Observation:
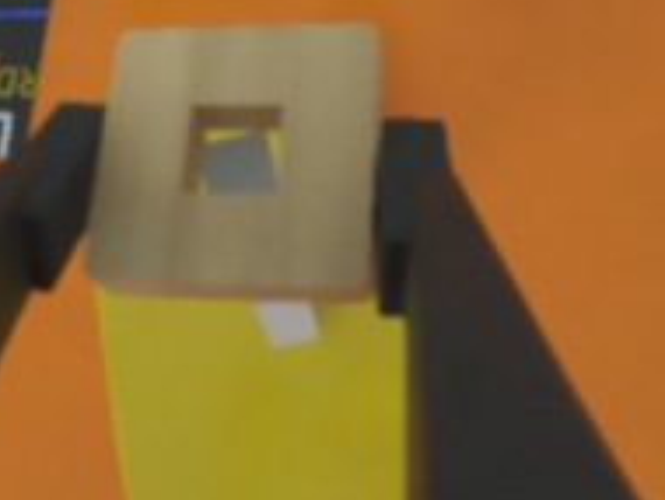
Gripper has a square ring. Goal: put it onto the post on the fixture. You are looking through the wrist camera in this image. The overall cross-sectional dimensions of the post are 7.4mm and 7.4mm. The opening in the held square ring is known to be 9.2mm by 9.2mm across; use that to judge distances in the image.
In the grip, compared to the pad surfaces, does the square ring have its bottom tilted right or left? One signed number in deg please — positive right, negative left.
7
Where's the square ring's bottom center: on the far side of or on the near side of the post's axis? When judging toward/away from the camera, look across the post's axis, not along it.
near side
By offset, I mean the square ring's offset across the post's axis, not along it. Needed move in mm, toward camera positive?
-2 mm
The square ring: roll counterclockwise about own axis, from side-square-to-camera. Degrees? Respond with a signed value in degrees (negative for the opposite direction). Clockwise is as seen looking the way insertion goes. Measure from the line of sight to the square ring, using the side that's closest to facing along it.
-33
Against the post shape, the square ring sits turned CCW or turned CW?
CW
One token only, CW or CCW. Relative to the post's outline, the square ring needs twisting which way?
CCW
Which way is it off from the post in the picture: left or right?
Right
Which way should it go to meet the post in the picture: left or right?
Left
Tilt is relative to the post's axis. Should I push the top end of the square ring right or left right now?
Right
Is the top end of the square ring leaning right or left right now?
Left
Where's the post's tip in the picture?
[237, 168]
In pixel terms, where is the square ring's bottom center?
[246, 172]
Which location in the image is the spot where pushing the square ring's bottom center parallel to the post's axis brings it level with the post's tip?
[248, 178]
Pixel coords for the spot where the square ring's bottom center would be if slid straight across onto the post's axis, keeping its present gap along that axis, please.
[235, 161]
